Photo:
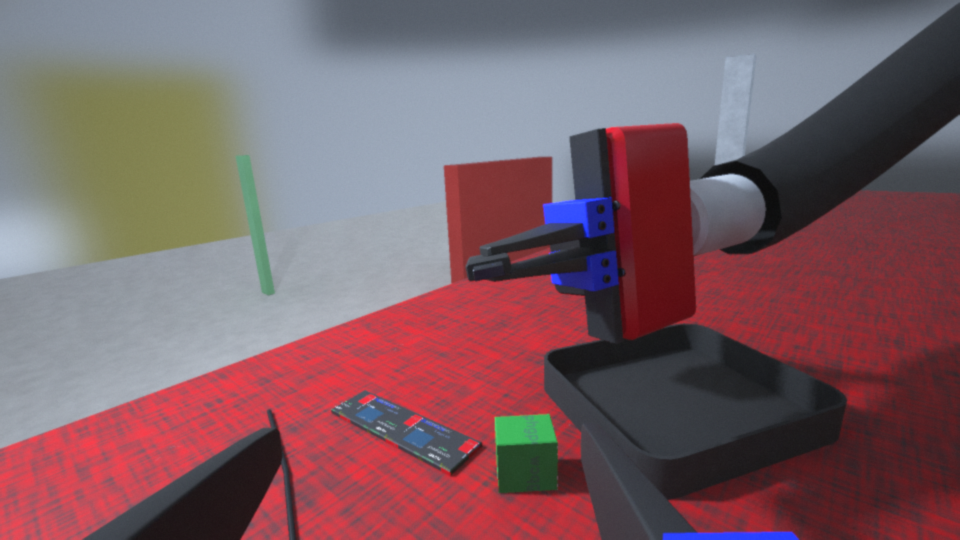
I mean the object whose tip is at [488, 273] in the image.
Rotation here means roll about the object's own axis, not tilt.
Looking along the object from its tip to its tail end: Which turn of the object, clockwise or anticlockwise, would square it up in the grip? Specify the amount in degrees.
4.1° clockwise
